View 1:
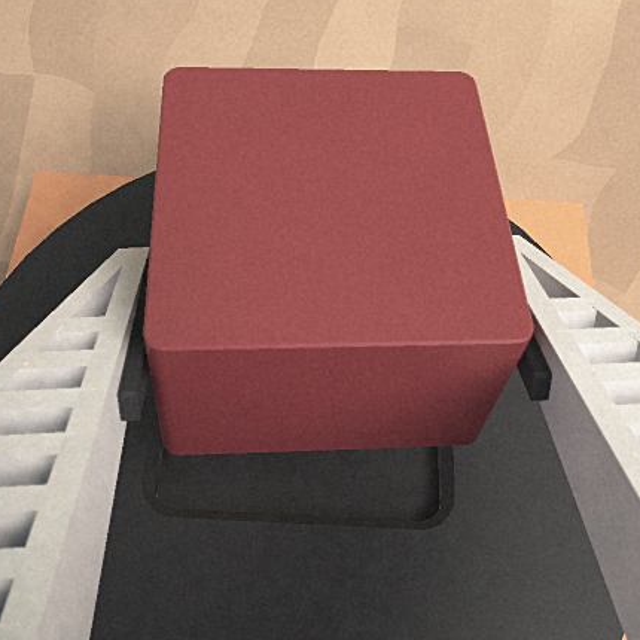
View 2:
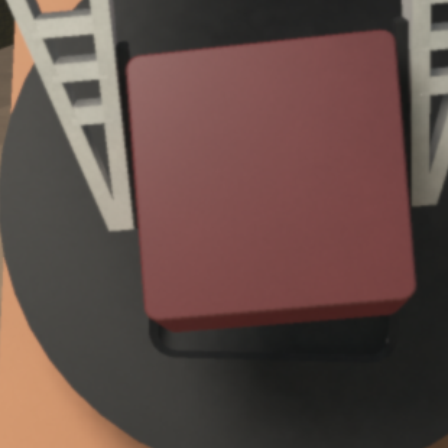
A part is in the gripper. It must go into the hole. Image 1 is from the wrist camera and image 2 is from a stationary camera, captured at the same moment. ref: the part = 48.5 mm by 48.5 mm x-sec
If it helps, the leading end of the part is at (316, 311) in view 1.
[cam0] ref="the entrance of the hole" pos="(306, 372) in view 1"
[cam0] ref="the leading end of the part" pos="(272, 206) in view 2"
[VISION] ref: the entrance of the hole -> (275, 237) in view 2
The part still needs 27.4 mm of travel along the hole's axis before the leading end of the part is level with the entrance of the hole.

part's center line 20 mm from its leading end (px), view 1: (325, 243)
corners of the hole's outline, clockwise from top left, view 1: (189, 248), (437, 262), (444, 519), (149, 504)
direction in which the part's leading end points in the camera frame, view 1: [-0.09, 0.62, 0.78]
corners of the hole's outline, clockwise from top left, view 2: (164, 123), (393, 127), (389, 354), (156, 348)
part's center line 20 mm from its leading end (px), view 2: (270, 188)
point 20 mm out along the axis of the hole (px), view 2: (277, 216)
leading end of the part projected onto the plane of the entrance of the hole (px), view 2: (269, 235)
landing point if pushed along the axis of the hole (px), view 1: (312, 374)

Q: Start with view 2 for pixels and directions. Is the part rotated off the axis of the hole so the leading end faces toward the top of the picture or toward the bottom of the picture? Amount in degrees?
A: 4 deg up

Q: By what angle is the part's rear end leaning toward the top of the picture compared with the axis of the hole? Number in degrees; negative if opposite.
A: -4

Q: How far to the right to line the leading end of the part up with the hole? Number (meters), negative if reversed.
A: 0.001

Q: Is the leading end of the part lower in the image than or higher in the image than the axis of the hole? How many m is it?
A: 0.000 m

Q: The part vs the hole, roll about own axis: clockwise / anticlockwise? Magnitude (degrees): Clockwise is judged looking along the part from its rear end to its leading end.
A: 6 deg anticlockwise

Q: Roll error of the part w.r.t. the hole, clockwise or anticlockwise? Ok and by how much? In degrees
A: 6 deg anticlockwise

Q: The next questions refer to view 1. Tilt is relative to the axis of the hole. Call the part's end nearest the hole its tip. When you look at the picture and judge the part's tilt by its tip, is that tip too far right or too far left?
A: The tip is too far left.

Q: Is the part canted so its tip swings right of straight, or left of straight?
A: Left

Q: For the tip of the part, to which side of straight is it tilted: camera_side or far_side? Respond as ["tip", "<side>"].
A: ["tip", "camera_side"]

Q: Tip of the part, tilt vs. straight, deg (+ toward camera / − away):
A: 4°

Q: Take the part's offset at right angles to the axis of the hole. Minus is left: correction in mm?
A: -1 mm

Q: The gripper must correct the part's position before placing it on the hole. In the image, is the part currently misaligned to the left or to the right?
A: To the right
